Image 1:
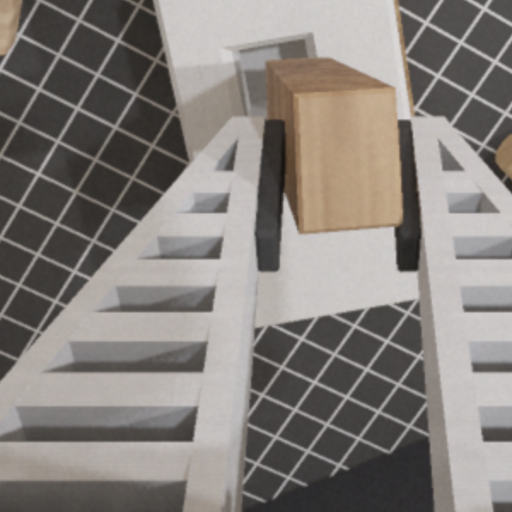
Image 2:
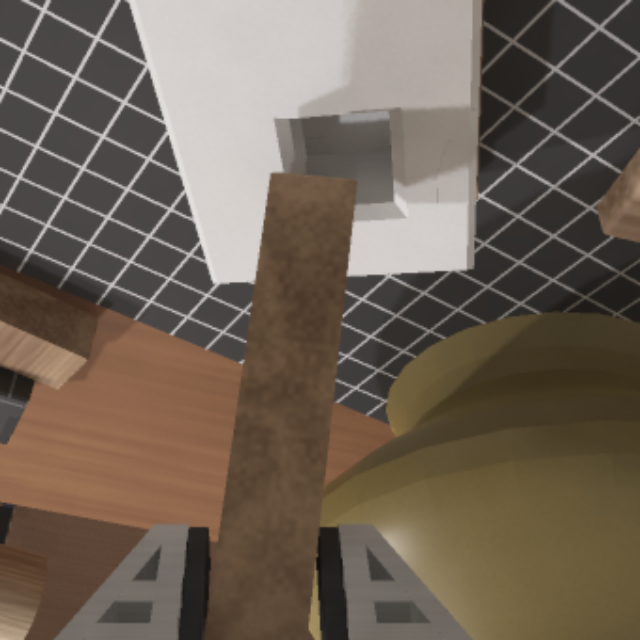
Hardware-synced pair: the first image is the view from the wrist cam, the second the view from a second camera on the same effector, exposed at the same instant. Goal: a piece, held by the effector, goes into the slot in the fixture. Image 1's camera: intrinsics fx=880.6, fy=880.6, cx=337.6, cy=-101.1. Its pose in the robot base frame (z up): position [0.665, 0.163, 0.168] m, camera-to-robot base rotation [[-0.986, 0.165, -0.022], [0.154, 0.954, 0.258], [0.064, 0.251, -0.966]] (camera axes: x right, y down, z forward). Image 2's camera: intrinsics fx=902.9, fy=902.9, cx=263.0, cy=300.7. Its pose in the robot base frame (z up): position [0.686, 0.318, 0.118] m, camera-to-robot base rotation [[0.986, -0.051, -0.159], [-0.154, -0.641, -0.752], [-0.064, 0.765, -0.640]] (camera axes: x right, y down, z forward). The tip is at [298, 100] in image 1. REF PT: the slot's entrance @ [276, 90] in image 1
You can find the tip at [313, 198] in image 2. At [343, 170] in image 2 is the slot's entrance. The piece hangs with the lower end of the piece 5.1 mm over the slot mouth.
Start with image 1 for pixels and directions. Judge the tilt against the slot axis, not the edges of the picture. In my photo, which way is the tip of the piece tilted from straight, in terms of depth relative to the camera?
Away from the camera
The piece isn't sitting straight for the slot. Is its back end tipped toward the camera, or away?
Toward
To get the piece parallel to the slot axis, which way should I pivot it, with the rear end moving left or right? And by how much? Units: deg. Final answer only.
Left, 4°
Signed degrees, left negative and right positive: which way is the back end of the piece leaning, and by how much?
+4°
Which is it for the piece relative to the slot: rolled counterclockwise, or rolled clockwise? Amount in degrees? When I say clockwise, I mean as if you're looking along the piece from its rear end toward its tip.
Clockwise, 8°
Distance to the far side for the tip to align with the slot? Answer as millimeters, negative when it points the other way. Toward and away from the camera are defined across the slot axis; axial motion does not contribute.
+0.6
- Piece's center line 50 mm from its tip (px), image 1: [336, 145]
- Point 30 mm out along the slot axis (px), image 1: [275, 186]
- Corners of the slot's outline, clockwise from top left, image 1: [231, 55], [304, 42], [319, 125], [247, 138]
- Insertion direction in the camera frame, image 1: [-0.06, -0.25, 0.97]
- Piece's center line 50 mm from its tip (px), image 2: [265, 585]
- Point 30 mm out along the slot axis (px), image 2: [342, 345]
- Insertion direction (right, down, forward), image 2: [0.06, -0.77, 0.64]
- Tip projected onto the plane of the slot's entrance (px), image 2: [314, 172]
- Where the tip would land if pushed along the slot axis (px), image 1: [298, 87]
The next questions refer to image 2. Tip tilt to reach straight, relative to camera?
21° away from the camera.
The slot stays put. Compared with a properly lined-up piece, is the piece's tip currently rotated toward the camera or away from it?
The tip is rotated 21° toward the camera.
